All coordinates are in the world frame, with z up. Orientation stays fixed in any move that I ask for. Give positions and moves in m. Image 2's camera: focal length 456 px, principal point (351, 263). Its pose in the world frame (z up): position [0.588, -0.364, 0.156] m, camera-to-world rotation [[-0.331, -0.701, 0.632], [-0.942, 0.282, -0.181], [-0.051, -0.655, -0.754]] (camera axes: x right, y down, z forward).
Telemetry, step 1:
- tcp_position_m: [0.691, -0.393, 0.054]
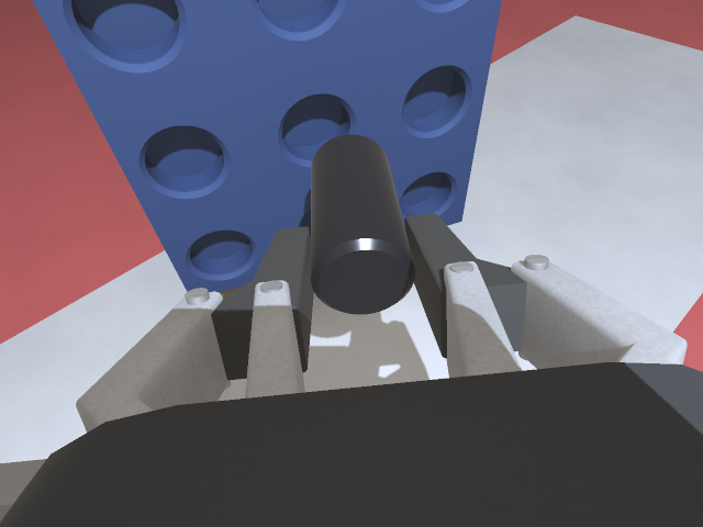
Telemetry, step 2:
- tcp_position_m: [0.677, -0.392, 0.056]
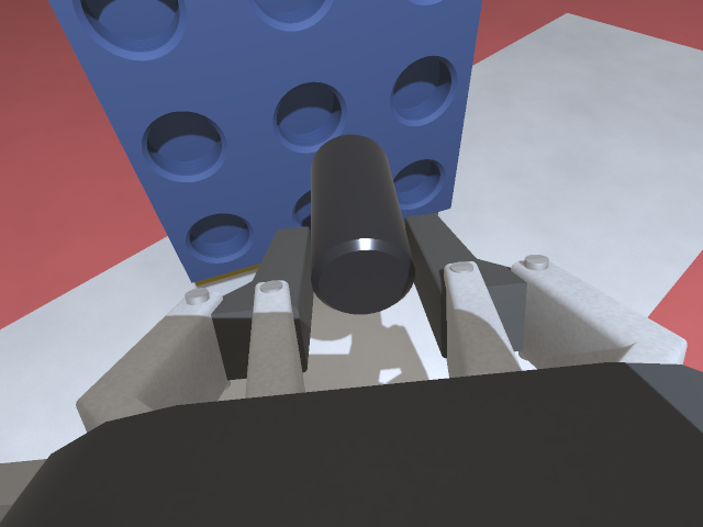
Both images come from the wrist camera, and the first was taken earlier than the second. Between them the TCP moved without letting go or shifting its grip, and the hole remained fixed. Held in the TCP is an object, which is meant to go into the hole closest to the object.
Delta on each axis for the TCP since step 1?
[-0.014, 0.001, 0.002]
